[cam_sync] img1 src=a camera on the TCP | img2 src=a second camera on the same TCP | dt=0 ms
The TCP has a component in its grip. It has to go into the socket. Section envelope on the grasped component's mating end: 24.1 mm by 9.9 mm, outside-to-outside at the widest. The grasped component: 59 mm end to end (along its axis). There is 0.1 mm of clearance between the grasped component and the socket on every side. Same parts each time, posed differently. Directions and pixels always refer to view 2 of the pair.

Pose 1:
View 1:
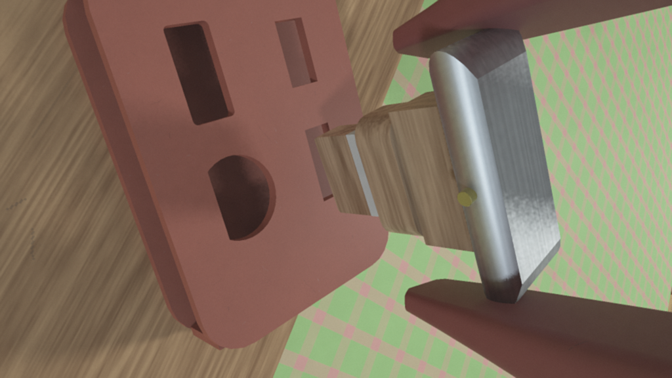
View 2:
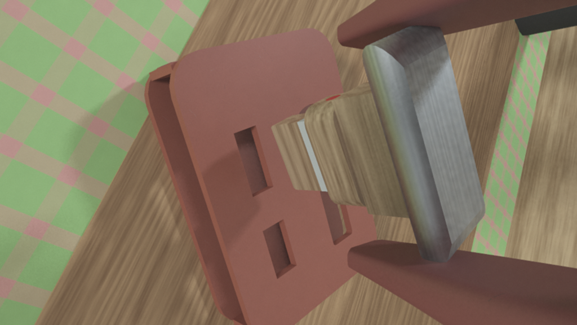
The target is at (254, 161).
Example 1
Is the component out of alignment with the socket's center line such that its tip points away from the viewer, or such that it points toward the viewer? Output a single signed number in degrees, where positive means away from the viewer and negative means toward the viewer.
0
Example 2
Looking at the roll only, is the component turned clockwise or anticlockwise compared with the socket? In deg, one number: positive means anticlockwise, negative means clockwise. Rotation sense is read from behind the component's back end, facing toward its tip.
5
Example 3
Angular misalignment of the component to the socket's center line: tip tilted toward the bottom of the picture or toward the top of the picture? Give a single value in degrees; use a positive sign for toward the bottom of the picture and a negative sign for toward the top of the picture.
1
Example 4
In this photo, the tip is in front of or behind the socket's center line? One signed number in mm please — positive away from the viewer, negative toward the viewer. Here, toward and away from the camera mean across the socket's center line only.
7

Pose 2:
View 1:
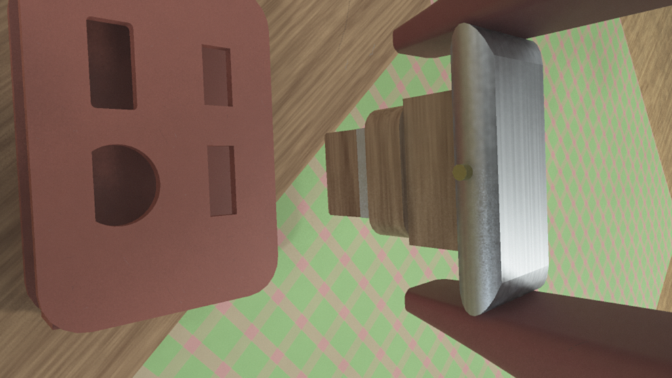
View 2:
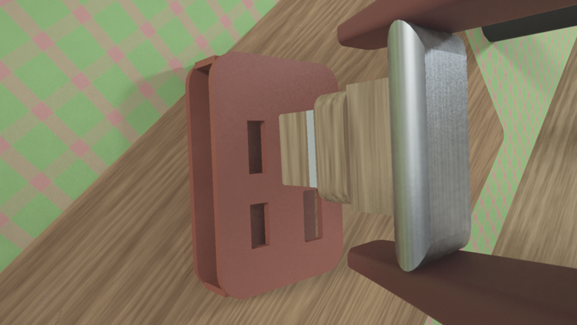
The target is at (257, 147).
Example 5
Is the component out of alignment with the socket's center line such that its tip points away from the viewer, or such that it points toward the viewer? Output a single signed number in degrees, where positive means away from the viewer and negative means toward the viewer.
0
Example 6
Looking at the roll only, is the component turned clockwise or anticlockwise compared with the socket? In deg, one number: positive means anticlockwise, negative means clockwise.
1
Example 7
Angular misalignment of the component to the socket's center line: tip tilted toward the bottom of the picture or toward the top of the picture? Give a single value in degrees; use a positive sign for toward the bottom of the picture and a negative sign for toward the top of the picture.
0
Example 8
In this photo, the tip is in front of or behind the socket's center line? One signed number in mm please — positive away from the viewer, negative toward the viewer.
-17
